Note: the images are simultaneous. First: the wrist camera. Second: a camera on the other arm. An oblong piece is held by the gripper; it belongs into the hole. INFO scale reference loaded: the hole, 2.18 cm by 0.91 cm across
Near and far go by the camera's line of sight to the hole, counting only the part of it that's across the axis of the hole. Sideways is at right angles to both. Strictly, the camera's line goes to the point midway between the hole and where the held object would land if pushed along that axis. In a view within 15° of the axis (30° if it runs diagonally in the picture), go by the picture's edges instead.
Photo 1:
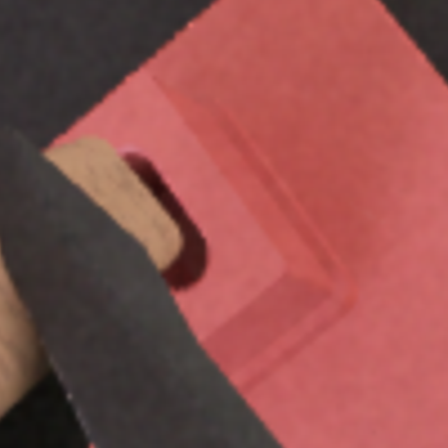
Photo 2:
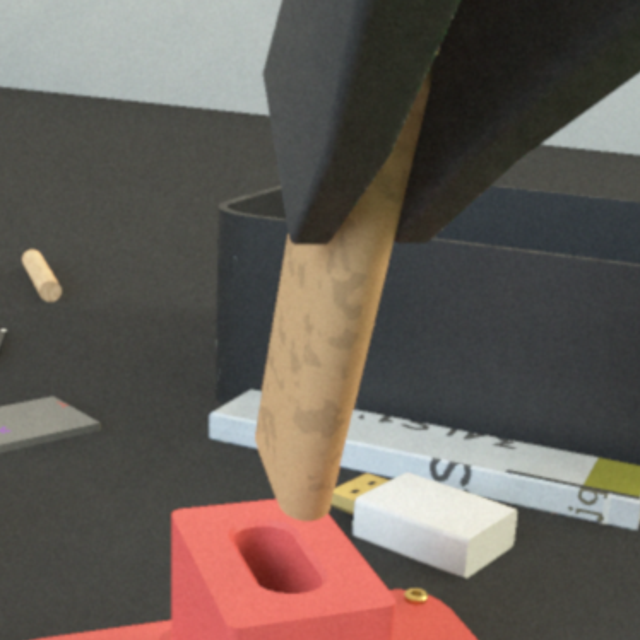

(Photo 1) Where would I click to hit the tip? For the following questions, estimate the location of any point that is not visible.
x=123, y=201
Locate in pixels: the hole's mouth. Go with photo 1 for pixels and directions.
x=150, y=219
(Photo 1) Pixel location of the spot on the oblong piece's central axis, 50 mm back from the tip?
x=29, y=257
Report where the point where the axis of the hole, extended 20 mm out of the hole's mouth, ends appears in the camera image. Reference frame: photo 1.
x=88, y=193
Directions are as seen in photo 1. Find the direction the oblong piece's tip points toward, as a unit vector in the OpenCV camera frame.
[0.37, -0.12, 0.92]
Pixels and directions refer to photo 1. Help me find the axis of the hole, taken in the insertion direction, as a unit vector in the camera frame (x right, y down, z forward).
[0.57, 0.17, 0.81]
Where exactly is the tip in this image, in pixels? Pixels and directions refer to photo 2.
x=290, y=475
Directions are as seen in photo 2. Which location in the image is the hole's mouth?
x=276, y=554
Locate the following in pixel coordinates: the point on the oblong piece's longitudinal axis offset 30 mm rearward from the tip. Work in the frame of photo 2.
x=325, y=301
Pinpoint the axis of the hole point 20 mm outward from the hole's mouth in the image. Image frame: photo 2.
x=281, y=424
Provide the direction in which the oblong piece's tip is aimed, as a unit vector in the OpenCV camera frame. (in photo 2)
[-0.19, 0.75, 0.63]
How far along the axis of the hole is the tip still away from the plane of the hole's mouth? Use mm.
12.5 mm
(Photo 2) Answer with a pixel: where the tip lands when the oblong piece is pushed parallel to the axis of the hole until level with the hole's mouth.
x=287, y=555
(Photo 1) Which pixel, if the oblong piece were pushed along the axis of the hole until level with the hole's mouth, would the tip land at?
x=160, y=217
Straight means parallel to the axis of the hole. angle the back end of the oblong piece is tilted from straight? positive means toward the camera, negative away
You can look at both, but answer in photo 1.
+18°
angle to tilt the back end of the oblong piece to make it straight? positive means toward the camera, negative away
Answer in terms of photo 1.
-18°
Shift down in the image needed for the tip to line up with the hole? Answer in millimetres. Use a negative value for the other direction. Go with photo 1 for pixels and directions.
0.9
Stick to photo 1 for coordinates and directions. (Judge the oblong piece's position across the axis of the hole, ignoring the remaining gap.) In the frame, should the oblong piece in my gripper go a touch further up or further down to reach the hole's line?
down
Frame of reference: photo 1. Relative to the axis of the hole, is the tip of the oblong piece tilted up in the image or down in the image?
up
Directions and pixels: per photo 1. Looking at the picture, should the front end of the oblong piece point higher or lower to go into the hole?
lower
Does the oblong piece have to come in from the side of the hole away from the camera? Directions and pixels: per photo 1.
No
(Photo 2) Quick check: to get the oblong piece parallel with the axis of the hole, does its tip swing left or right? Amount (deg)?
right, 6°
